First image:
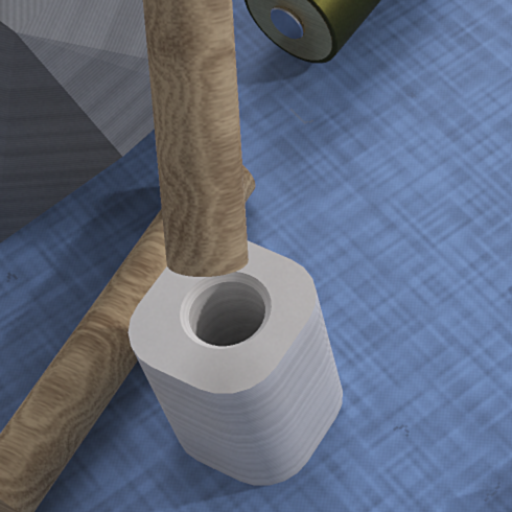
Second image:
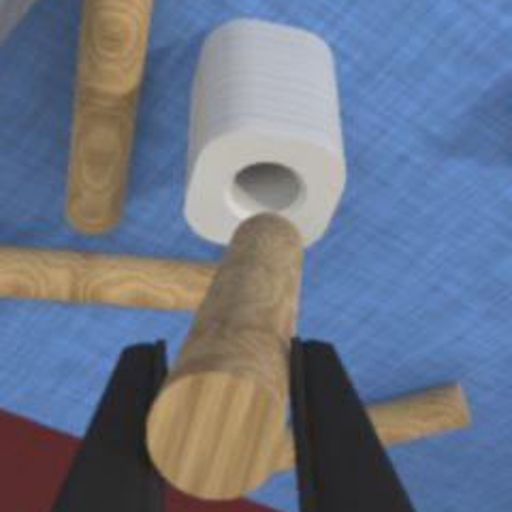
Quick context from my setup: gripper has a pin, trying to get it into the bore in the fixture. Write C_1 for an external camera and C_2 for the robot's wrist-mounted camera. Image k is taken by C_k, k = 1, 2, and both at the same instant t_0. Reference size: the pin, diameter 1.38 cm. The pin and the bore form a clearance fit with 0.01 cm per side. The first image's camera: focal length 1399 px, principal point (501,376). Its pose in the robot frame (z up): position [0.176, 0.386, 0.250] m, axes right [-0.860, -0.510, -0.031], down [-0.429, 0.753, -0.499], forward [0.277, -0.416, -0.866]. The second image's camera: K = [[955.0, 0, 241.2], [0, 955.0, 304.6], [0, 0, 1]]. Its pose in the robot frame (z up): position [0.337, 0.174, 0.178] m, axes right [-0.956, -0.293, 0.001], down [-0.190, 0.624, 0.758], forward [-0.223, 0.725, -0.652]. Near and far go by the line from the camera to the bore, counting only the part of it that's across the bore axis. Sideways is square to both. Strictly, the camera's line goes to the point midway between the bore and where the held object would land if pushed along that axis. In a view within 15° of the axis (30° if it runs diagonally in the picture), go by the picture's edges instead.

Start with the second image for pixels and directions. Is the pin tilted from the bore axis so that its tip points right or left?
Right

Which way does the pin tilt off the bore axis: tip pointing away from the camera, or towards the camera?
Away

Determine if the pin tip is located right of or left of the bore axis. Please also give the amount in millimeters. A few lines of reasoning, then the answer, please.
Tip at (266,248), bore at (265,193)
Gap along the axis ≈ 15.2 mm
Pushed straight in, it lands at (265,193)
Its miss has a component of 0.0 px left
Scale that way ≈ 5.02 px/mm
Offset = 0.0 / 5.02 = 0.0 mm
So: 0.0 mm
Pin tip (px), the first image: (207,261)
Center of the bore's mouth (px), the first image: (225,309)
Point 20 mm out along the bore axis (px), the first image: (201,245)
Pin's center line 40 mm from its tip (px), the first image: (189,28)
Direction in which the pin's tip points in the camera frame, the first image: [-0.02, 0.90, 0.44]
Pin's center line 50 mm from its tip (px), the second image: (245,325)
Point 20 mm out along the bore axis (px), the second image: (267,267)
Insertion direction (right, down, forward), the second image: [0.00, -0.76, 0.65]
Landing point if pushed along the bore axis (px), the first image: (225,309)

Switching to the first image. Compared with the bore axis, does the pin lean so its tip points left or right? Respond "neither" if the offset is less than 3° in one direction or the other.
Left
